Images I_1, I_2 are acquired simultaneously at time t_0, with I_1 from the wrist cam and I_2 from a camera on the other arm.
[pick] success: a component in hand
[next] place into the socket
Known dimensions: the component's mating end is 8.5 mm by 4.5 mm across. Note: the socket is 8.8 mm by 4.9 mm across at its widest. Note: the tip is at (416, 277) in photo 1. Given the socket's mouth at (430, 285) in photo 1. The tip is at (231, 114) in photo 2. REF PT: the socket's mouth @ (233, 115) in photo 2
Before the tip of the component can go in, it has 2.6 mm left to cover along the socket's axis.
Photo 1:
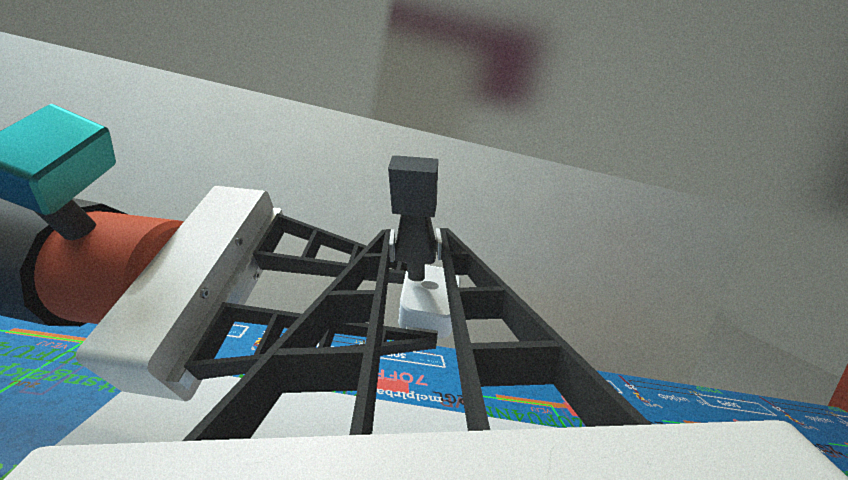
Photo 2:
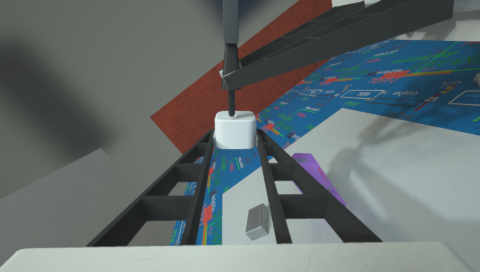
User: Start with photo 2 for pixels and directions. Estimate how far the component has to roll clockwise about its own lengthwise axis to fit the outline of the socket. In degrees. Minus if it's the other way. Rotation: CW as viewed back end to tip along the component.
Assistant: 0
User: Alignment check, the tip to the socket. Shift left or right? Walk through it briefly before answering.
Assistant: Tip at (231, 114), socket at (233, 115)
Gap along the axis ≈ 2.6 mm
Pushed straight in, it lands at (231, 118)
Its miss has a component of 1.4 px left
Scale that way ≈ 1.43 px/mm
Offset = 1.4 / 1.43 = 1.0 mm
Answer: right
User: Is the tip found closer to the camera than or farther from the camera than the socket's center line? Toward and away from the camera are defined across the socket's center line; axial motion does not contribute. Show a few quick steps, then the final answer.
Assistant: Photo 2: tip at (231, 114), socket at (233, 115)
Photo 1: tip at (416, 277), socket at (430, 285)
Let g be the gap along the axis, d the offset away from photo 2's camera, and s the offset to the right in photo 2
s ≈ -1.0 mm
In photo 2 it looks 0.7 mm out along the axis: 0.97 g + 0.26 d = 0.7
In photo 1 it looks -7.1 mm across the axis (right is positive): 1.0 d + 0.04 s = -7.1
Solving: g = 2.6 mm, d = -7.1 mm
Answer: closer
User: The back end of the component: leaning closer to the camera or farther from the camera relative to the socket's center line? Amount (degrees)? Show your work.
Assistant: If it were straight, the component would be seen about 76° from end-on
It's seen about 70° from end-on
Its back end leans 76 - 70 = 6° closer to the camera, so its tip points farther from the camera
Answer: 6 degrees closer
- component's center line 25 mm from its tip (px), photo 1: (415, 242)
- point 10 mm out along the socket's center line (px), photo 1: (432, 272)
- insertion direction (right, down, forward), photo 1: [-0.09, 0.67, 0.73]
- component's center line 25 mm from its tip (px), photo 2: (231, 76)
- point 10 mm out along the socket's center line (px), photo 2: (233, 101)
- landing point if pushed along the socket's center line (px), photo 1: (415, 281)
